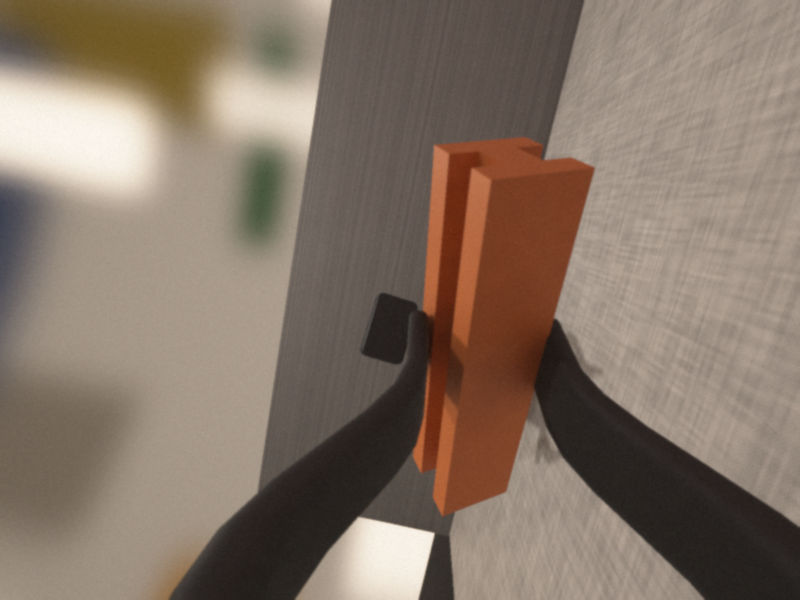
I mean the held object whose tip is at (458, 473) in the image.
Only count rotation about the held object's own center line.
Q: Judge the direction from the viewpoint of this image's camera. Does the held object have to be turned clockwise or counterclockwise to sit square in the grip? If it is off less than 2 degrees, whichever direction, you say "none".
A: Clockwise

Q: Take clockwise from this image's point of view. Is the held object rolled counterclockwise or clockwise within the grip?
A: Counterclockwise
